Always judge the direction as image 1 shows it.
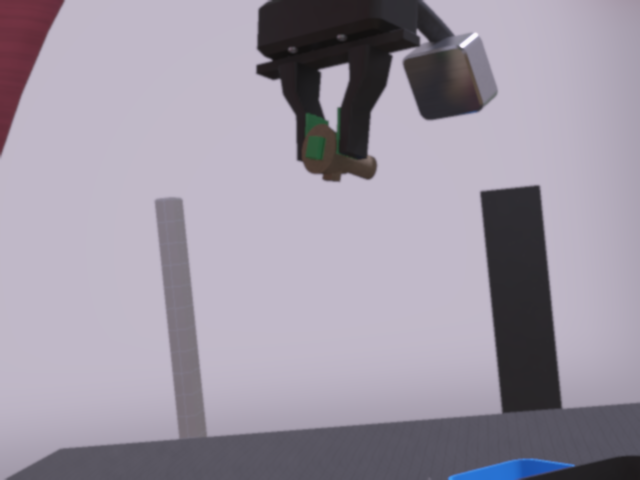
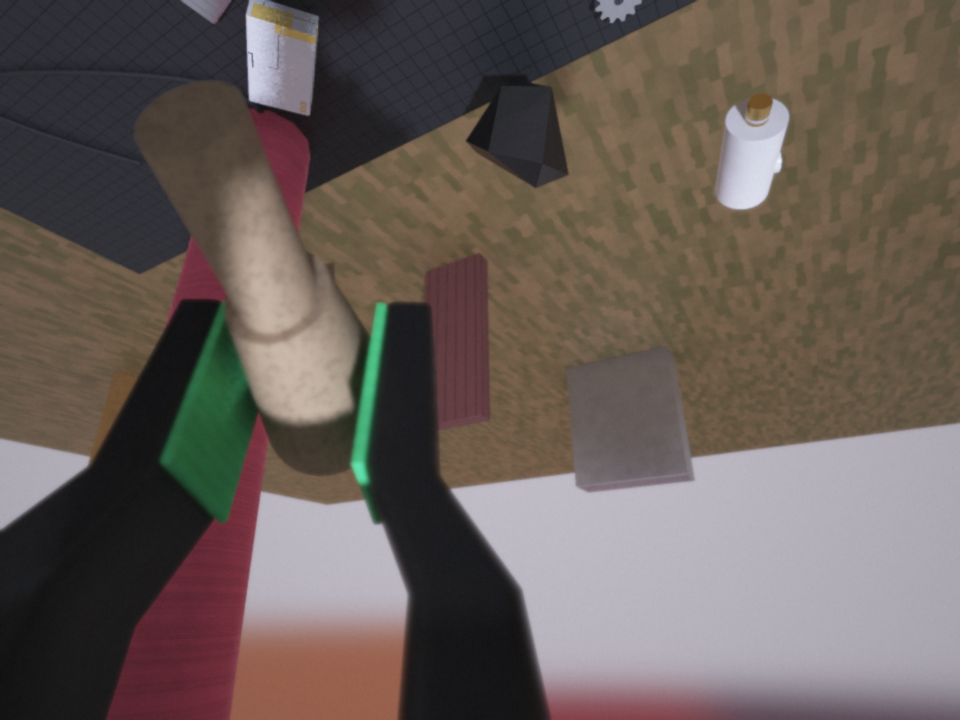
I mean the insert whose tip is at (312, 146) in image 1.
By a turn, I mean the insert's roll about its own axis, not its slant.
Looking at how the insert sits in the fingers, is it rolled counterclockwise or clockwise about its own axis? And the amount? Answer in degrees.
Clockwise, 10°
